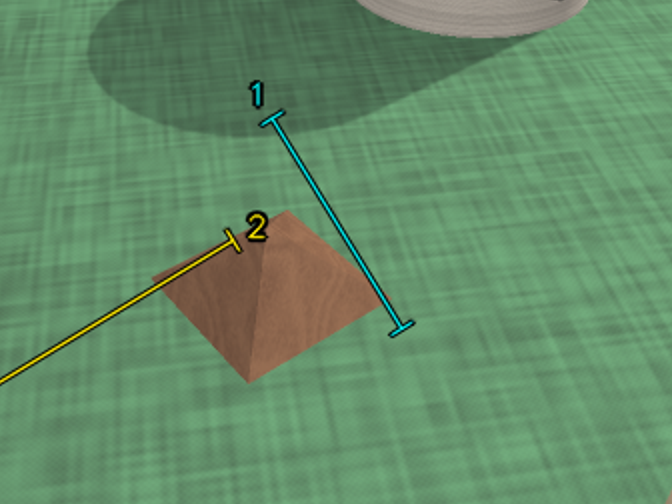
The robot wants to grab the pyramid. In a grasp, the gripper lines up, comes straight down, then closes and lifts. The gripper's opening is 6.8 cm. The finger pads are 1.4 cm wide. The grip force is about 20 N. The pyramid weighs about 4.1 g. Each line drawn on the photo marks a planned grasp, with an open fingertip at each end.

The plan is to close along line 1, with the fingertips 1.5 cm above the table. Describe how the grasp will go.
The fingers miss it, and close on air.
